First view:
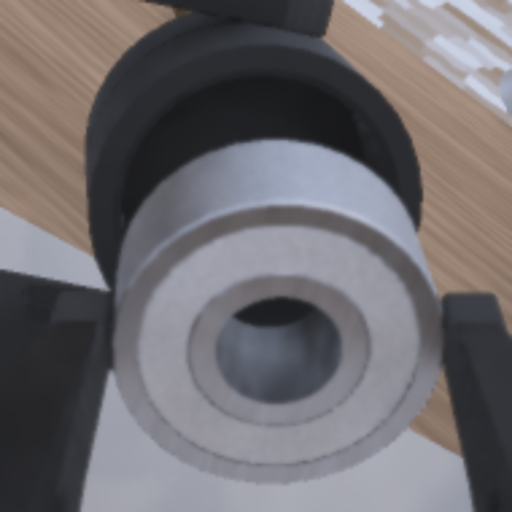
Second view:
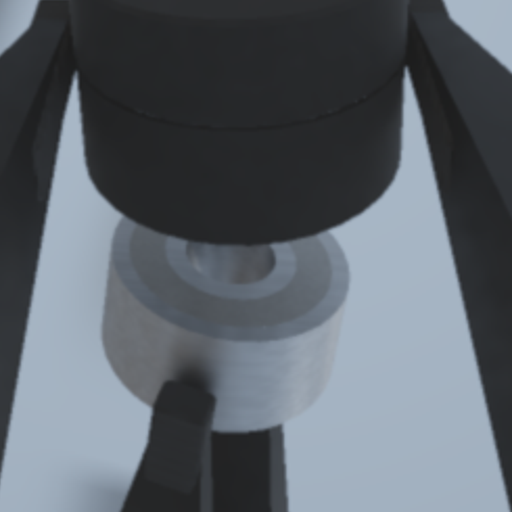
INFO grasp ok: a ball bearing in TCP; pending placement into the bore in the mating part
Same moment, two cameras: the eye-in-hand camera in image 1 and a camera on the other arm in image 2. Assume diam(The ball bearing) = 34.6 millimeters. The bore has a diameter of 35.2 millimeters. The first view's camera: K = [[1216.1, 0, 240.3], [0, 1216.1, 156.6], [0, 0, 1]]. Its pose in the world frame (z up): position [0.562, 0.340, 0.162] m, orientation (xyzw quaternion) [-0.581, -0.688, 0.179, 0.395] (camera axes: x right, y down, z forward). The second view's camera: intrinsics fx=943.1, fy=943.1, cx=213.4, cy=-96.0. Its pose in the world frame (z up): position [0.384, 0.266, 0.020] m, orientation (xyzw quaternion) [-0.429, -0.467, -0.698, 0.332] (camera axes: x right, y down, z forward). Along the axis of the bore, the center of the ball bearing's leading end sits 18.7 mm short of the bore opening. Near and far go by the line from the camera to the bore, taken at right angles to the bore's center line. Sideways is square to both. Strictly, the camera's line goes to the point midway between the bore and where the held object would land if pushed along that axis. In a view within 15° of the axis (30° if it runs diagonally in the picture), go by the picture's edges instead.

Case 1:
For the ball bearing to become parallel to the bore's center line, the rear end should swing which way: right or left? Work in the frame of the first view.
right

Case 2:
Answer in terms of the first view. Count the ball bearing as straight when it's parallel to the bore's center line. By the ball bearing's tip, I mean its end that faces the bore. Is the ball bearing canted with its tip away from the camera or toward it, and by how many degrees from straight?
Tip toward the camera, 5°

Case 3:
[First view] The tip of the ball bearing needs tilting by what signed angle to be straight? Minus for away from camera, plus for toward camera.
-5°

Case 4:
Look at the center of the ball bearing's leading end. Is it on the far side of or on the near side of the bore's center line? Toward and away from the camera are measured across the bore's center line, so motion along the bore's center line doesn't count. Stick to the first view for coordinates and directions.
far side

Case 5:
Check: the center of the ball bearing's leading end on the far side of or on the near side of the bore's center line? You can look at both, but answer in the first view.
far side
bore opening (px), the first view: (258, 211)
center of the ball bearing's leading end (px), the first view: (270, 279)
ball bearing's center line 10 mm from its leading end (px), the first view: (276, 326)
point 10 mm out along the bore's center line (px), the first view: (271, 237)
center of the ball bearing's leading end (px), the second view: (230, 253)
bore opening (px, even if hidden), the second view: (242, 138)
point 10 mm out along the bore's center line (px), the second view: (243, 198)
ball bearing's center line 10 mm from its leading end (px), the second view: (221, 310)
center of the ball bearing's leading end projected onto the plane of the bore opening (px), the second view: (227, 143)
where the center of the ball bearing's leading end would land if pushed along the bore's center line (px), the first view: (246, 224)

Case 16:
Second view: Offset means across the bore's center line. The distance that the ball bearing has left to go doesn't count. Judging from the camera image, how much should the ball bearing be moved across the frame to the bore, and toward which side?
2 mm toward the right

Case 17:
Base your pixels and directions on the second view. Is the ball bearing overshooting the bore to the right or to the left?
left

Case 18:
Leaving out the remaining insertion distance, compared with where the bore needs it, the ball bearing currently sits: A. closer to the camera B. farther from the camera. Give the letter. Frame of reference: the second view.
A

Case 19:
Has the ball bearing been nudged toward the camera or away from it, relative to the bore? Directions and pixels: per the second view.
Toward it
